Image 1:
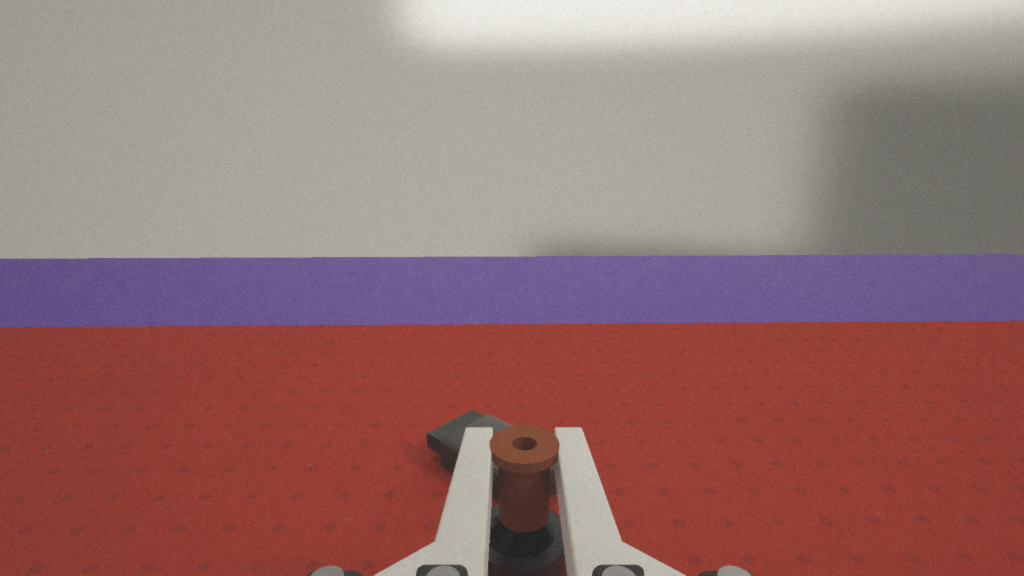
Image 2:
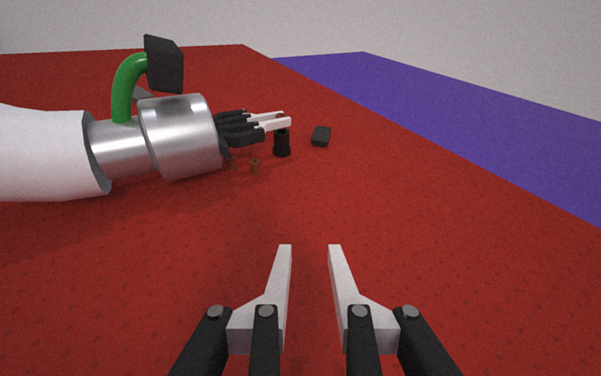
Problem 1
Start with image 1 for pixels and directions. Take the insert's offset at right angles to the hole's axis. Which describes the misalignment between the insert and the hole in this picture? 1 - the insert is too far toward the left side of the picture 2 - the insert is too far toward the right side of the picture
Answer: 2

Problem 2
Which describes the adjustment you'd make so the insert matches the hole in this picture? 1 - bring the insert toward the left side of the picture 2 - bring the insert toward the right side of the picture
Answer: 1

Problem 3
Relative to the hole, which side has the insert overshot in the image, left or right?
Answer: Right
